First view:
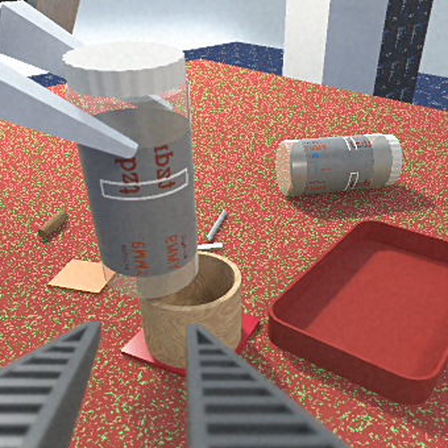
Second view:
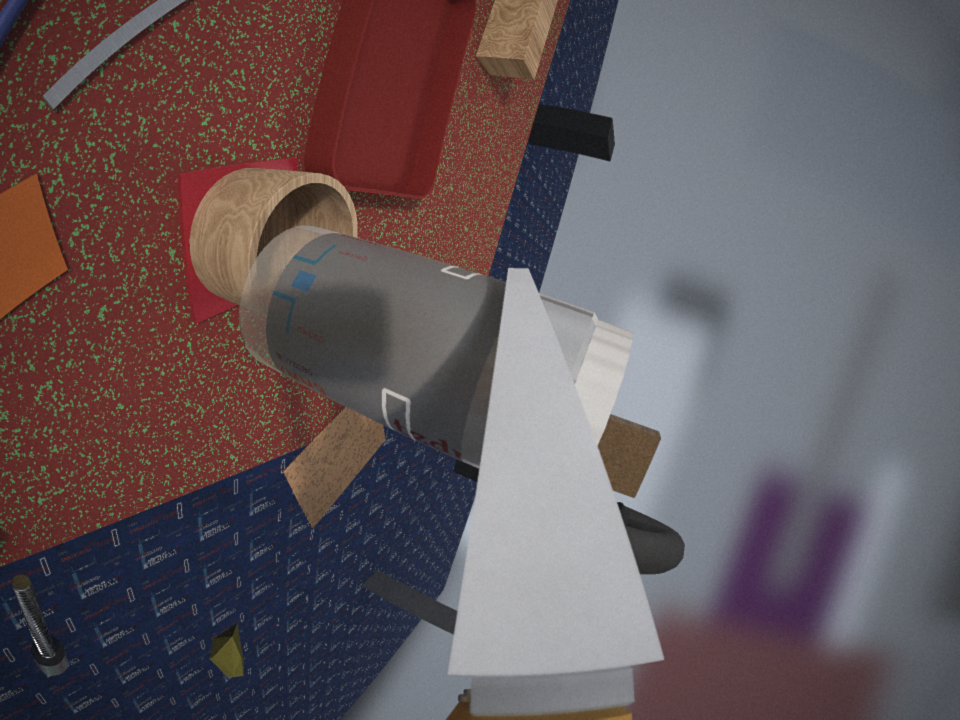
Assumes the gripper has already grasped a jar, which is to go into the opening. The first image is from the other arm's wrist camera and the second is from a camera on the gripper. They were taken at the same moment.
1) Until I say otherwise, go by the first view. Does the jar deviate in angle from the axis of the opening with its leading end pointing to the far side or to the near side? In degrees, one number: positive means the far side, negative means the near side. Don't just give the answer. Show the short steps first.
If it were straight, the jar would be seen about 57° from end-on
It's seen about 54° from end-on
Its tail end leans 57 - 54 = 3° to the near side, so its leading end points to the far side
Answer: 3
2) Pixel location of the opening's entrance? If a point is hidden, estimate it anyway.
(189, 277)
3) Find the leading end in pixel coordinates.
(152, 270)
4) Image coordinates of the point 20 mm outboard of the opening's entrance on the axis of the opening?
(187, 253)
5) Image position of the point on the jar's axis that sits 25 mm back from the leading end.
(148, 239)
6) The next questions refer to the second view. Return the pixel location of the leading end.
(291, 296)
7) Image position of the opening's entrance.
(309, 250)
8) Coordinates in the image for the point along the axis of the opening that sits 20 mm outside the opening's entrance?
(340, 258)
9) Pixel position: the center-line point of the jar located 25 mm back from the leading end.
(333, 312)
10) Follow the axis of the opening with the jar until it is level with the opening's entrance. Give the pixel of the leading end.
(278, 291)
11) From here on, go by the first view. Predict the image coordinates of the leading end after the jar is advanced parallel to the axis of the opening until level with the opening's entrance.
(153, 281)
